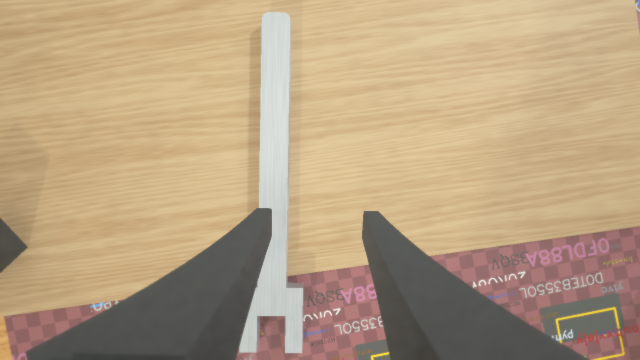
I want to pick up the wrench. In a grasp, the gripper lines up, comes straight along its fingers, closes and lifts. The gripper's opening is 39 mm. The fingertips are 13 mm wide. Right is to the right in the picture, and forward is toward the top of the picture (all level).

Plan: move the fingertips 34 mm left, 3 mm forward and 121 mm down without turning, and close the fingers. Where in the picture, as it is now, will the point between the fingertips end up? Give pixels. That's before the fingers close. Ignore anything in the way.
[274, 199]

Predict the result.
It's held firmly, and lifts cleanly.
